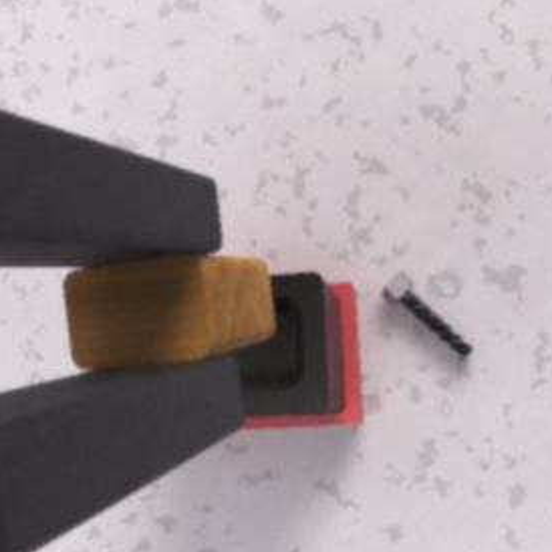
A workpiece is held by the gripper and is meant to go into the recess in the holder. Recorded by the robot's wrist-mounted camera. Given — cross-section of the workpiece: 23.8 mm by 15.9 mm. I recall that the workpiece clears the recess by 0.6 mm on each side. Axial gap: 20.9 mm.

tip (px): (213, 304)
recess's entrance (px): (238, 346)
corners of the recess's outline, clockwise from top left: (182, 311), (293, 303), (297, 382), (184, 388)
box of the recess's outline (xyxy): [182, 303, 297, 388]
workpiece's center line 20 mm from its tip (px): (175, 308)
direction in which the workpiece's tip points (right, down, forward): [0.21, 0.00, 0.98]
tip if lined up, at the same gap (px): (213, 337)
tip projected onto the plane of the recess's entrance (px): (237, 316)
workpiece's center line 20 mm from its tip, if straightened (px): (183, 288)
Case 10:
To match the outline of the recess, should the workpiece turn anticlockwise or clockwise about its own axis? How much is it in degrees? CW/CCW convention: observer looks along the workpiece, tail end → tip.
2.3° clockwise
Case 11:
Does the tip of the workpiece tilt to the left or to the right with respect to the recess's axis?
right
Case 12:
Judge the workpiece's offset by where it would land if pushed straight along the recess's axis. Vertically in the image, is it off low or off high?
High
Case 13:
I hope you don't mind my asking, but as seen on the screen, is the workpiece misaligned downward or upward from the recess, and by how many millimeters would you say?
Upward, 6.5 mm
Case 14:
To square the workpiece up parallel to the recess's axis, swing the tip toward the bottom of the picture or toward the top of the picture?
down
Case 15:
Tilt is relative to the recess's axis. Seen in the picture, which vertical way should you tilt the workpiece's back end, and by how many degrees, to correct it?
Up, 9.9°
